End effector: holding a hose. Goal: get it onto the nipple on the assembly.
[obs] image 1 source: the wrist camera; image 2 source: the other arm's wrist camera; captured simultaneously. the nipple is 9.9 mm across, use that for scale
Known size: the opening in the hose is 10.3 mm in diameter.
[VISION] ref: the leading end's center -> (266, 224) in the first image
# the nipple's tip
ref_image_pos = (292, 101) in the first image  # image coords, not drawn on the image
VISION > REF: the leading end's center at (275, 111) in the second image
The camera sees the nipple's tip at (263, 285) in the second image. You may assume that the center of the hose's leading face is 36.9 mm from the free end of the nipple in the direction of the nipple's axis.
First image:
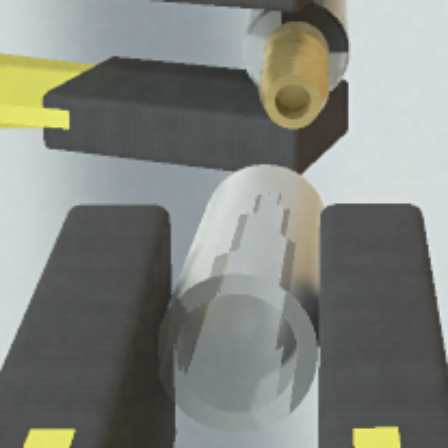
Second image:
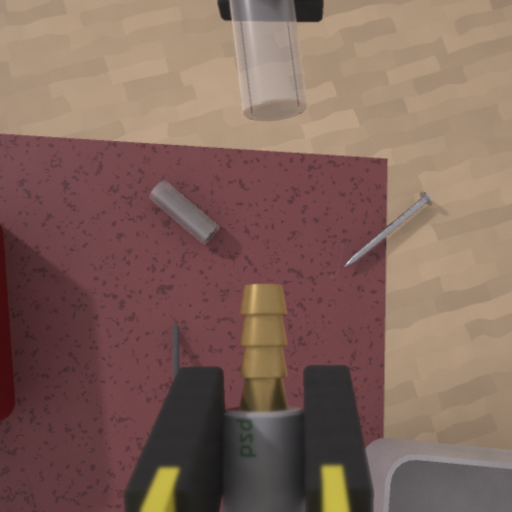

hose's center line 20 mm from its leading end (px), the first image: (253, 279)
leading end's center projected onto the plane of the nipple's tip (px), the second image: (276, 284)
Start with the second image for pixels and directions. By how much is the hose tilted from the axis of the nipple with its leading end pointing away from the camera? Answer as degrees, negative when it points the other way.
0.9
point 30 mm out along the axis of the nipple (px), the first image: (287, 178)
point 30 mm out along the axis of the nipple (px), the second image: (262, 145)
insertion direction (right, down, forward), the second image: [0.01, 0.99, -0.15]
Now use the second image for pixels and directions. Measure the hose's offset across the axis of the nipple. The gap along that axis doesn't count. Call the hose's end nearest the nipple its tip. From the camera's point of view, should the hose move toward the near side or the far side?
Toward the far side.
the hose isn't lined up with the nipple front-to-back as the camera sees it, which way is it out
forward, toward the camera
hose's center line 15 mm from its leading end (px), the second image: (267, 44)
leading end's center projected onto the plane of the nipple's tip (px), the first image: (276, 121)
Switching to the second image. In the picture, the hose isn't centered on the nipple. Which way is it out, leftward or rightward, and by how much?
Rightward, 3 mm
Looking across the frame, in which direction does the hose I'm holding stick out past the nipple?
To the right.
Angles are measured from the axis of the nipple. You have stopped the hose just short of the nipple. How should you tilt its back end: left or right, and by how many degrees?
Right, 6.6°
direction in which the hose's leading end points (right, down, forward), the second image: [0.13, 0.98, -0.13]
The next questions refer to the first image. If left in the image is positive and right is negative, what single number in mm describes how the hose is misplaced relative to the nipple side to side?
+2 mm
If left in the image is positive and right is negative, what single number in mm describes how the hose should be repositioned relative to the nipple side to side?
-2 mm
